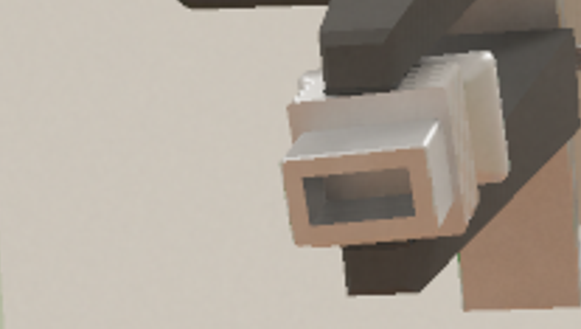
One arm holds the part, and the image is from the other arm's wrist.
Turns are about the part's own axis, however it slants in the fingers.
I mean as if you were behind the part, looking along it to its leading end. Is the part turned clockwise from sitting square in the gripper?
Yes
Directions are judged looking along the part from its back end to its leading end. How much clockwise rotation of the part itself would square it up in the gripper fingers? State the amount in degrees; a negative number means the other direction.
-3.0
